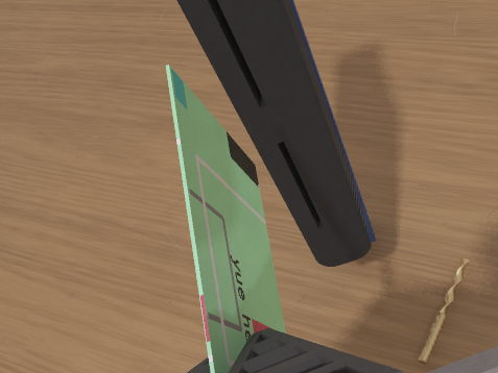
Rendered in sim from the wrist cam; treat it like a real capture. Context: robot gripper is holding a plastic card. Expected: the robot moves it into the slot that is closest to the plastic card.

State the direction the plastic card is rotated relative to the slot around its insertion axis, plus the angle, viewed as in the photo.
counterclockwise, 3°

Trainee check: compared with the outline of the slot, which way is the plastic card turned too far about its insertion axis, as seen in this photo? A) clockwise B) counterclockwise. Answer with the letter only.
B

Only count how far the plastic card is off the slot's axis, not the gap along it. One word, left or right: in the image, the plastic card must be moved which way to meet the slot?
right

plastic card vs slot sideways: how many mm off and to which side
7.8 mm, left

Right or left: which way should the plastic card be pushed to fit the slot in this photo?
It should be pushed to the right.

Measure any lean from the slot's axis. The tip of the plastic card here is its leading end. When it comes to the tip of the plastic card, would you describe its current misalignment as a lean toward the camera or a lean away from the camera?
Toward

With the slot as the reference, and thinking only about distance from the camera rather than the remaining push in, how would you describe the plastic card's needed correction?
Closer to the camera

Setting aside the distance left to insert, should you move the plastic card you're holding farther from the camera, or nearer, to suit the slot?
Nearer

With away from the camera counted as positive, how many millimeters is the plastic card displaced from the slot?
2.8 mm
